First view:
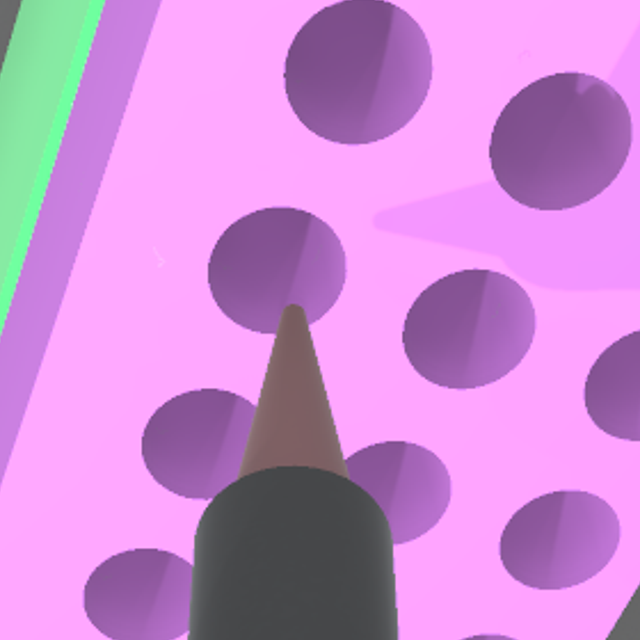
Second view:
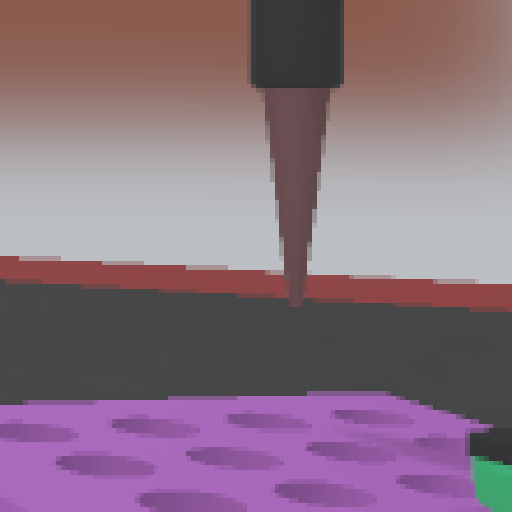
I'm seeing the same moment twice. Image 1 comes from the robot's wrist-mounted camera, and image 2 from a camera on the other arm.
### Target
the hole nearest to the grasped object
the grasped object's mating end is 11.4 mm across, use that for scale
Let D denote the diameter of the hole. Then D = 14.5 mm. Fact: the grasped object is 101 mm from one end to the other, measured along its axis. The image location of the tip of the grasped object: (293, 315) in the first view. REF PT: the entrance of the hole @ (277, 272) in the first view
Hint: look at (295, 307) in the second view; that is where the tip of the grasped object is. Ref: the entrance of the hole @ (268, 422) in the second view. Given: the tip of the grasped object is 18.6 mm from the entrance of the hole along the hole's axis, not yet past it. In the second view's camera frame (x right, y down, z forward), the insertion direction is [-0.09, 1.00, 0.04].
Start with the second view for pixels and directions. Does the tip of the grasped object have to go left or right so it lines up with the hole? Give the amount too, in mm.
left, 2.6 mm
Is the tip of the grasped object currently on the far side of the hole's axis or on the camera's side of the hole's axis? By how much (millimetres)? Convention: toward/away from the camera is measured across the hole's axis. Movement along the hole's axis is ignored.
far side, 4.6 mm
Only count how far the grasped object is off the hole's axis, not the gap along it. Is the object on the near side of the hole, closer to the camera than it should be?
No
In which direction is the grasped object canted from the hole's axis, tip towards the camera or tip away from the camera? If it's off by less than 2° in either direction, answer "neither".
towards
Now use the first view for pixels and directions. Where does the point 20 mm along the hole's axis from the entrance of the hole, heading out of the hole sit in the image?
(297, 372)
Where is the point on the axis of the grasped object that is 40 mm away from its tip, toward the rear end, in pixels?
(293, 571)
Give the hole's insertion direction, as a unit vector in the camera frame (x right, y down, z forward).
[-0.10, -0.67, 0.74]
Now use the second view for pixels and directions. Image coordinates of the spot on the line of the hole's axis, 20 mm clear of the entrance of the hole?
(279, 300)
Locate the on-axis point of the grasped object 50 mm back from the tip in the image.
(297, 5)
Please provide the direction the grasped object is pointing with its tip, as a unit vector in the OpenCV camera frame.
[-0.01, 1.00, -0.02]
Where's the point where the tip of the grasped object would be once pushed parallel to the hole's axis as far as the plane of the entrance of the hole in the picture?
(285, 418)
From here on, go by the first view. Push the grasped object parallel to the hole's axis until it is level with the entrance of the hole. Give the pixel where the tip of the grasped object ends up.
(275, 224)
